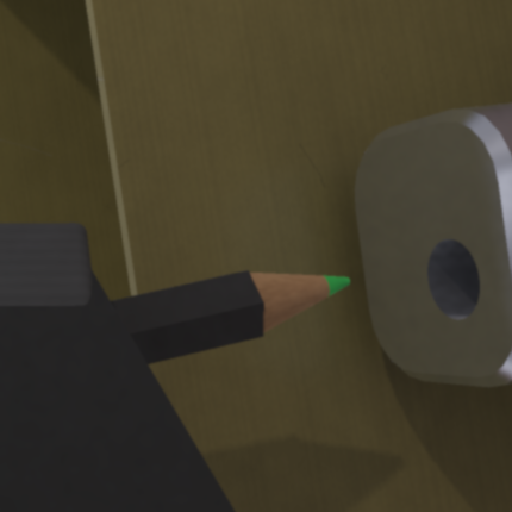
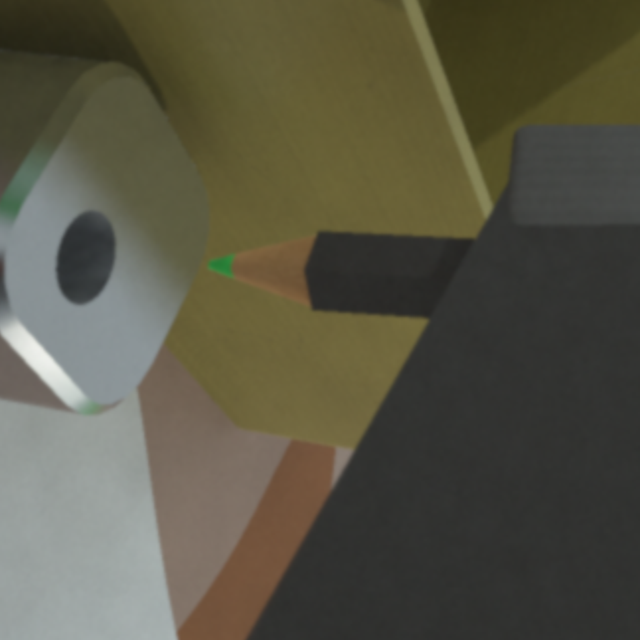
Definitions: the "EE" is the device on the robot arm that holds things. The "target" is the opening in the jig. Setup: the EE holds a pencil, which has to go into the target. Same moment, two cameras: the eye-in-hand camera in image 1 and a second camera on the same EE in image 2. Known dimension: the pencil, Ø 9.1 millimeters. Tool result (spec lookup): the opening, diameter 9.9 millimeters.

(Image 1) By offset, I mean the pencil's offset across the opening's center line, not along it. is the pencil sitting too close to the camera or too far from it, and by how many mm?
too far from the camera, 2.1 mm
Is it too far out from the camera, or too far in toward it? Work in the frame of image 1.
Too far out from the camera, 2.1 mm.
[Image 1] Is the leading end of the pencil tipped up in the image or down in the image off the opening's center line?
Up
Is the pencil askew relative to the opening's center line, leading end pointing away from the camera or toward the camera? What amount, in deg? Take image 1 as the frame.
Toward, 3°
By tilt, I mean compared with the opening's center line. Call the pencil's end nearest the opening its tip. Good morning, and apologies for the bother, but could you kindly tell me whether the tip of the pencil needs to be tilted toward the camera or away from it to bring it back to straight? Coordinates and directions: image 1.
Away
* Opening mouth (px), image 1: [452, 279]
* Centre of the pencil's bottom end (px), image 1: [348, 280]
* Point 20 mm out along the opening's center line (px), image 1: [305, 301]
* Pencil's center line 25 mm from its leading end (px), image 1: [155, 325]
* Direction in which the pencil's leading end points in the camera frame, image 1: [0.96, -0.21, 0.21]
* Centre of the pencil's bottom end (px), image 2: [210, 264]
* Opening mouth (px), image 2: [86, 257]
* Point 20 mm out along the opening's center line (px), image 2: [259, 283]
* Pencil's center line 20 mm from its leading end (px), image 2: [387, 275]
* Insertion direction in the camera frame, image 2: [-0.96, -0.12, 0.25]
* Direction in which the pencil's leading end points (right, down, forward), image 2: [-0.96, -0.03, 0.29]
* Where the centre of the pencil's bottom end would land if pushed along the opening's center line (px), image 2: [103, 248]
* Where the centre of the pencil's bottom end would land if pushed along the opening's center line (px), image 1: [439, 267]
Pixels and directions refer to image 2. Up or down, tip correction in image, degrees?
Up 4°
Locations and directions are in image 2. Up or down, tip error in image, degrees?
Down 4°
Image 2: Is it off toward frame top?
Yes
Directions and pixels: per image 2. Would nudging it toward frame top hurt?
Yes
